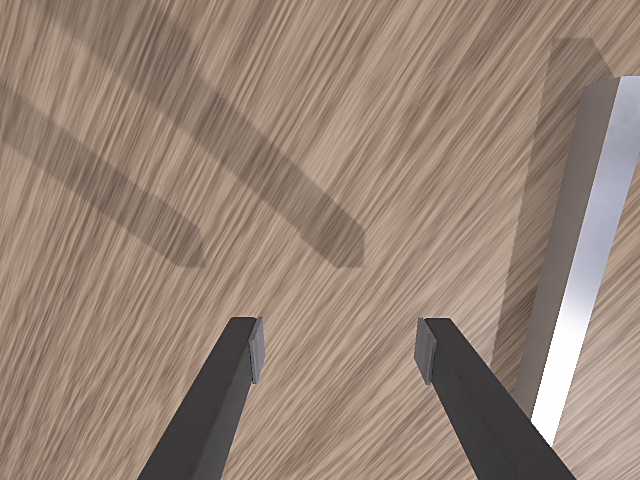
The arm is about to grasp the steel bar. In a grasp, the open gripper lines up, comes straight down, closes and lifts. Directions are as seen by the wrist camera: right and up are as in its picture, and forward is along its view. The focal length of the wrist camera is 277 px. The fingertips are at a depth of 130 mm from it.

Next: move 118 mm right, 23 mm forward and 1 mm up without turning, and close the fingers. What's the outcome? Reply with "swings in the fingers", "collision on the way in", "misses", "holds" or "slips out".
holds
